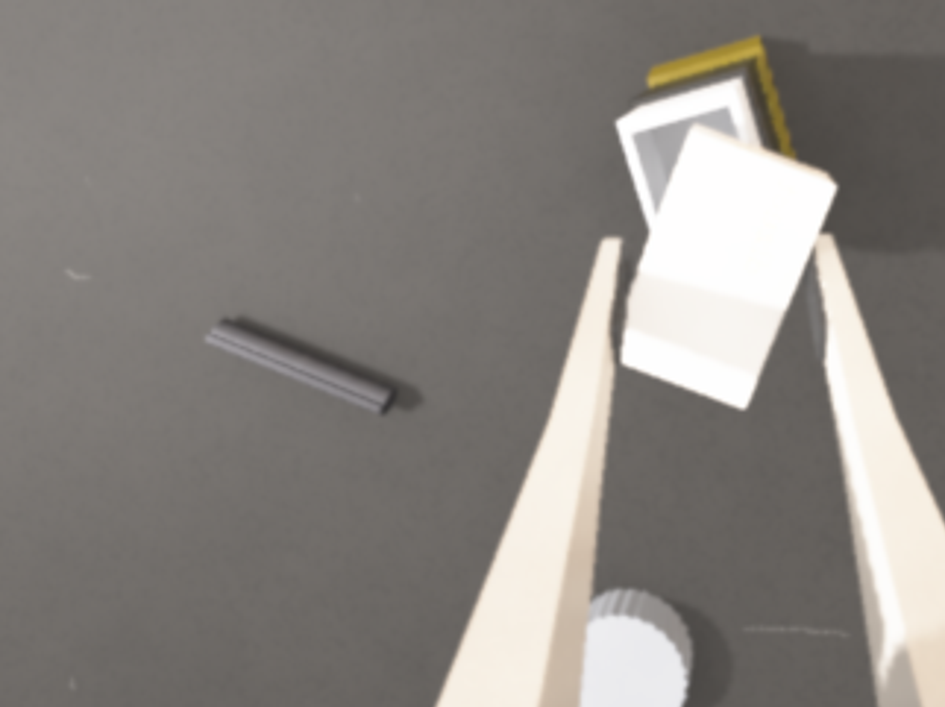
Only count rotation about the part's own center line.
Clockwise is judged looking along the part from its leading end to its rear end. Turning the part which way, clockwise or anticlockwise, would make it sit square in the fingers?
Clockwise
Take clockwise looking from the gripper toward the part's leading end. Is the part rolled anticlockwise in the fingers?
No
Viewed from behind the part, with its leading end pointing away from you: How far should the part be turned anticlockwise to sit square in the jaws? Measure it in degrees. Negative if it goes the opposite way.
22.5
